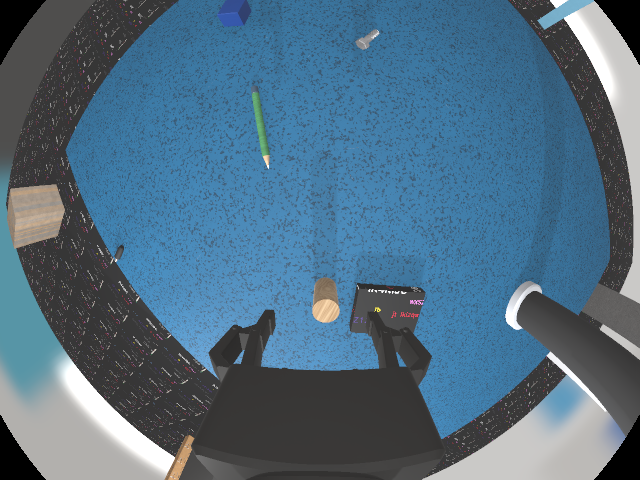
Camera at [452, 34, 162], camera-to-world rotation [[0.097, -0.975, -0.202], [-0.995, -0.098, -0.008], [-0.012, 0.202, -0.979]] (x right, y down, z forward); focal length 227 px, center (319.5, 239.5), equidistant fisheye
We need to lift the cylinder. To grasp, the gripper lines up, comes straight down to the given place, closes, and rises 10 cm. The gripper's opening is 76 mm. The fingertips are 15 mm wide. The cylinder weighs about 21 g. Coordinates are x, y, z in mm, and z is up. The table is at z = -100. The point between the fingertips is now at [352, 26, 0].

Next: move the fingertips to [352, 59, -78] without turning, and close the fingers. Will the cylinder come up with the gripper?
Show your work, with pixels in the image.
Open fingertips: [260, 279] and [325, 281]
Their height above the table: 22 mm
Way in: a finger hits the cylinder at [327, 299].
Answer: No

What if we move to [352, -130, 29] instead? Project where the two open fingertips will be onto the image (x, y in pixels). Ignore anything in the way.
[459, 342] and [516, 328]

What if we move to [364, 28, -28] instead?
[279, 291] and [361, 293]

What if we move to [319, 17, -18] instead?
[287, 337] and [365, 338]

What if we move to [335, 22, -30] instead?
[284, 317] and [361, 318]

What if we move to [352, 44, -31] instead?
[263, 299] and [342, 301]

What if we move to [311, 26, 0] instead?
[275, 354] and [357, 356]

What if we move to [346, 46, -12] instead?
[256, 313] and [340, 316]
